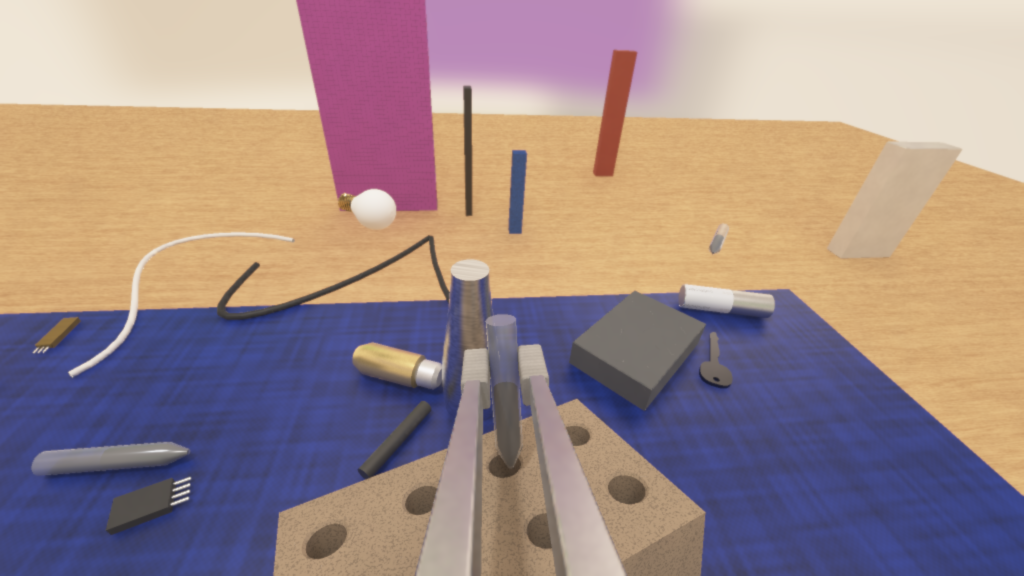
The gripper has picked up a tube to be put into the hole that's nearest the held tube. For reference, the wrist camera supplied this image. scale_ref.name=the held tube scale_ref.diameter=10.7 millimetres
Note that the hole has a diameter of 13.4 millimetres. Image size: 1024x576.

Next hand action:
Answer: Tilt the tube's rear end 2° left, pivoting on its tip. Shift the tube 2.3 mm left and 4.3 mm to the far side. Then slide it straight in.
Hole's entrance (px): [504, 463]
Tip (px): [510, 465]
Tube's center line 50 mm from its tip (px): [503, 352]
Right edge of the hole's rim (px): [520, 460]
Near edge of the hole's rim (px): [505, 475]
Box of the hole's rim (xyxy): [488, 451, 520, 475]
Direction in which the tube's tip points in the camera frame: [0.06, 0.95, 0.30]
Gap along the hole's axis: 2.2 mm
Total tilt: 2°
